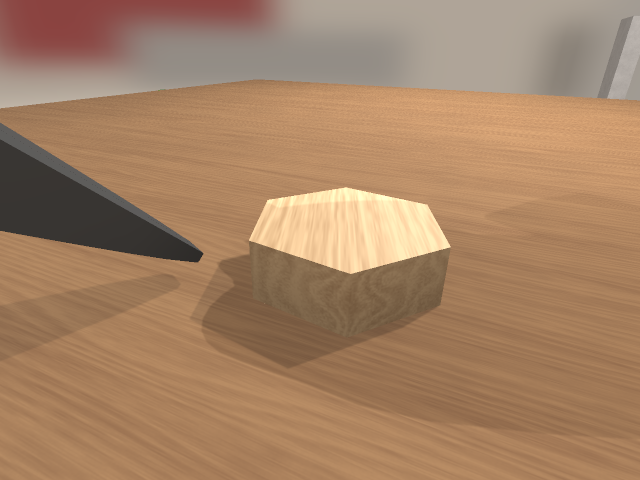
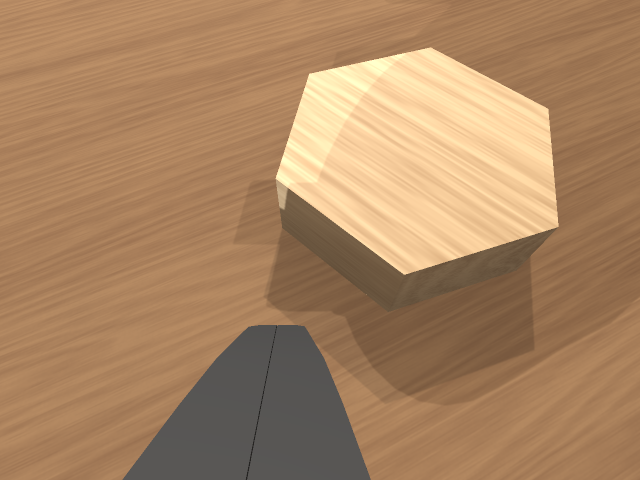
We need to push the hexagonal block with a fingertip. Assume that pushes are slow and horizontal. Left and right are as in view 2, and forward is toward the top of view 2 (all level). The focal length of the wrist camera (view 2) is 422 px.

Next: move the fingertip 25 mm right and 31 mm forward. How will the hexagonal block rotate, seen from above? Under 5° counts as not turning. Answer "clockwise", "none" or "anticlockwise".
none
